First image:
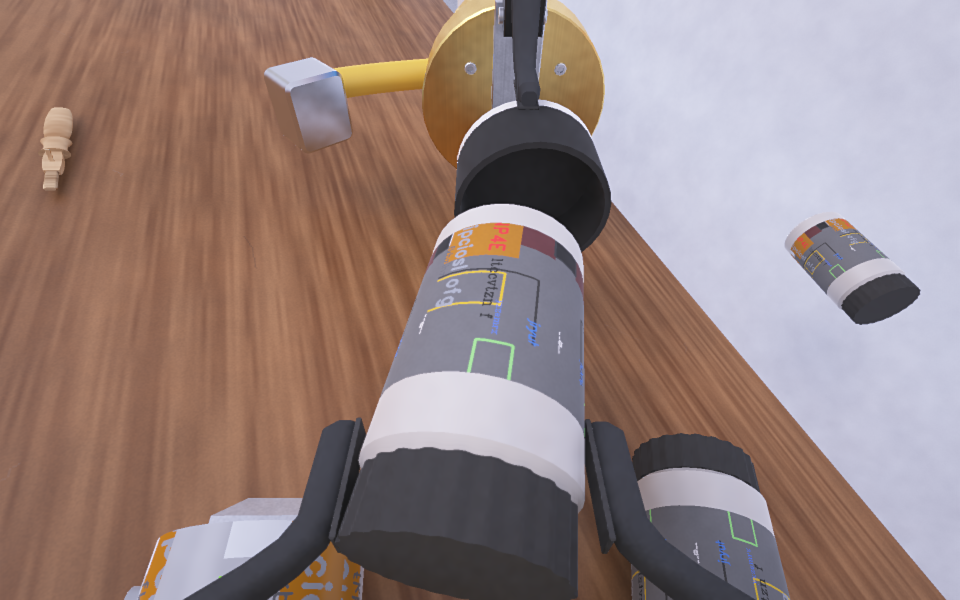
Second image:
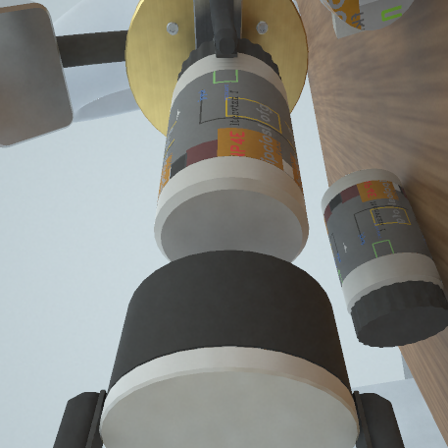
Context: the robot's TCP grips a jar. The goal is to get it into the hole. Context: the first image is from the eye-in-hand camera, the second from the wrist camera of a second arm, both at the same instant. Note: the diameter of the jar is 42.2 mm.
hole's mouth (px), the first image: x=531, y=214
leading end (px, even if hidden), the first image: x=507, y=261
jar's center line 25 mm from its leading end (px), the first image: x=496, y=328
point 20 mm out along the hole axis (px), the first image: x=537, y=255
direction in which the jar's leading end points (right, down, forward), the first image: [0.17, -0.70, 0.69]
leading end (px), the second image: x=231, y=242
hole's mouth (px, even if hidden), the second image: x=230, y=328
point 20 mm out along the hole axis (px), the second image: x=230, y=272
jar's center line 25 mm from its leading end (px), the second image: x=230, y=181
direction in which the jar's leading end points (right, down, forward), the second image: [0.01, 0.78, -0.62]
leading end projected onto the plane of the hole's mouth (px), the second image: x=231, y=303
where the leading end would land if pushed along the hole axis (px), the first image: x=504, y=214

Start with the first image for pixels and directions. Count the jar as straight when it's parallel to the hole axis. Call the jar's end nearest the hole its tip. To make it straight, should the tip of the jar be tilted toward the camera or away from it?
The tip should be tilted 2° toward the camera.

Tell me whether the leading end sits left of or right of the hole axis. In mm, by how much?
left, 8.7 mm

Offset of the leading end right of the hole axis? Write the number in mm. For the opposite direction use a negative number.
-8.7

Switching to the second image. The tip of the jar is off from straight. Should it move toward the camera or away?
toward

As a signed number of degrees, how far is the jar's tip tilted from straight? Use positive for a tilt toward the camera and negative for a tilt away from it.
-9°
